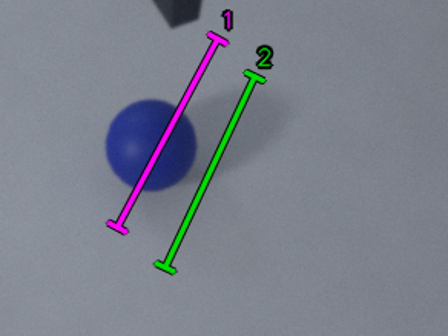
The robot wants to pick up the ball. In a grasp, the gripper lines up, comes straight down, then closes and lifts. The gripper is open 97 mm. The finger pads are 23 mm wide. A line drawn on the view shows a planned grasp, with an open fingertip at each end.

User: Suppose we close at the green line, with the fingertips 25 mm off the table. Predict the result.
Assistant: It slips out as the fingers close.
